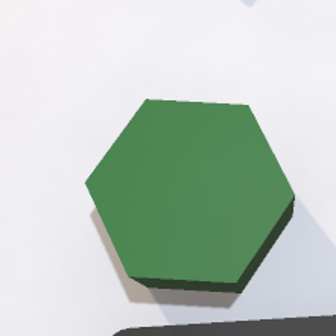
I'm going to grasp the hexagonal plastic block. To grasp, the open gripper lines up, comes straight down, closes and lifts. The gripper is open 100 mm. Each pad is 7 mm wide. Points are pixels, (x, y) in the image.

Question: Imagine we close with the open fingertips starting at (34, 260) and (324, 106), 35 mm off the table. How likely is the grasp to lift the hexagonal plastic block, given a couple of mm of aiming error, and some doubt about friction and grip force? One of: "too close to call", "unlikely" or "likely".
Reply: too close to call
